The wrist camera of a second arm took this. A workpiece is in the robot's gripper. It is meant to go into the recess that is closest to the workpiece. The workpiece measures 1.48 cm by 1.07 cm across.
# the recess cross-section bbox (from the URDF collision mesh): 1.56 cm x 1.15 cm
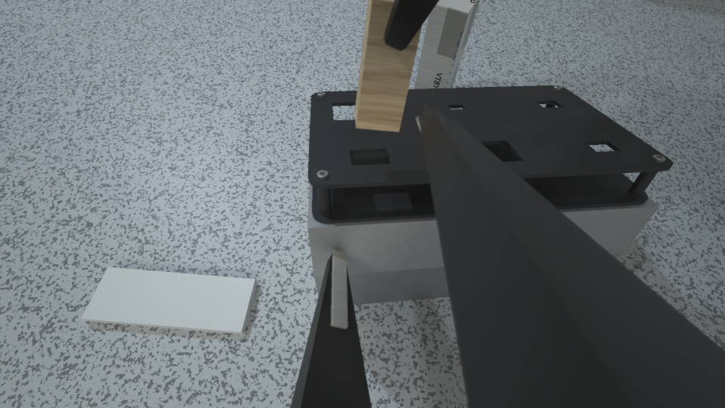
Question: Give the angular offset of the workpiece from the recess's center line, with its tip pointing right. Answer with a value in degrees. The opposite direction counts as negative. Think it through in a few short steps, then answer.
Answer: Tip at (376, 123)
20 mm back along its center line: (385, 64)
If it were straight, that would be at (378, 64)
The difference has a component of 7.3 px right
At about 3.2 px/mm, that's 7.3 / 3.2 = 2.3 mm
Its tail end leans asin(2.3 / 20) = 7° that way, so its tip points left
Final answer: -7
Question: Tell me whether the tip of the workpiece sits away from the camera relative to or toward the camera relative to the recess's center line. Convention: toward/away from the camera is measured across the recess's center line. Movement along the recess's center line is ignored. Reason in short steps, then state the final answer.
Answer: Tip at (376, 123), recess at (369, 156)
Gap along the axis ≈ 18.0 mm
Pushed straight in, it lands at (374, 165)
Its miss has a component of 9.1 px toward the camera
Scale that way ≈ 1.39 px/mm
Offset = 9.1 / 1.39 = 6.5 mm
Final answer: toward
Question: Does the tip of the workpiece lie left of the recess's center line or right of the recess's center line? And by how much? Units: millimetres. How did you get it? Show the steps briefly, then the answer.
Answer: Tip at (376, 123), recess at (369, 156)
Gap along the axis ≈ 18.0 mm
Pushed straight in, it lands at (374, 165)
Its miss has a component of 5.0 px right
Scale that way ≈ 2.54 px/mm
Offset = 5.0 / 2.54 = 2.0 mm
Final answer: right, 2.0 mm
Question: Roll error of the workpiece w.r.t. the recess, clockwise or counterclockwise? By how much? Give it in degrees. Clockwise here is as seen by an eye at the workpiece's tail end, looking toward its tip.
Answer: clockwise, 2°
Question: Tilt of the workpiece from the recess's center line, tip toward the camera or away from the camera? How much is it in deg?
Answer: toward, 1°
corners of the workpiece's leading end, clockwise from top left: (354, 114), (394, 118), (399, 132), (356, 128)
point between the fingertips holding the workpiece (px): (388, 37)
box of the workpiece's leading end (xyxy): [354, 114, 399, 132]
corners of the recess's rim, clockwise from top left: (349, 149), (386, 148), (391, 163), (351, 165)
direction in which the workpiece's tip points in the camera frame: [-0.13, 0.76, 0.64]
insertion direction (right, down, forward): [-0.01, 0.76, 0.65]
